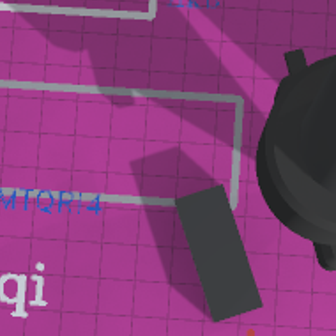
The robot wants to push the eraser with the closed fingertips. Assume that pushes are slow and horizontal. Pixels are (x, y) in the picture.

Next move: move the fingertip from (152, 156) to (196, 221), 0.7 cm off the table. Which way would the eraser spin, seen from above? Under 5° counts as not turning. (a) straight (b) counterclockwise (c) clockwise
a
